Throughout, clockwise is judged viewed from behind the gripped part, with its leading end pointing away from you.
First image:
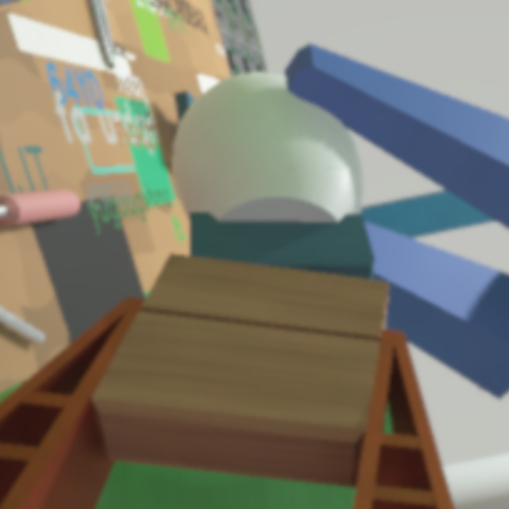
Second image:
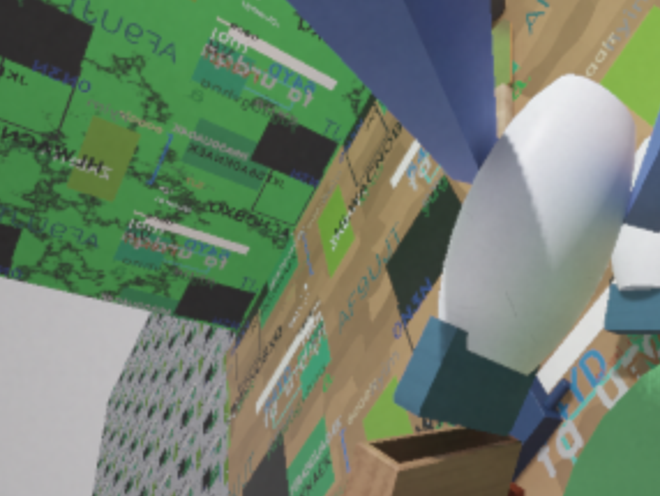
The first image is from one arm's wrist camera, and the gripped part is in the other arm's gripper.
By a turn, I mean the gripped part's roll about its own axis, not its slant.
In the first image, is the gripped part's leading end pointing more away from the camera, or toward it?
Toward
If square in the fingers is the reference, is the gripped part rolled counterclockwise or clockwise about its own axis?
Clockwise
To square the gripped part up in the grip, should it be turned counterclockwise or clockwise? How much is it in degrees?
29° counterclockwise
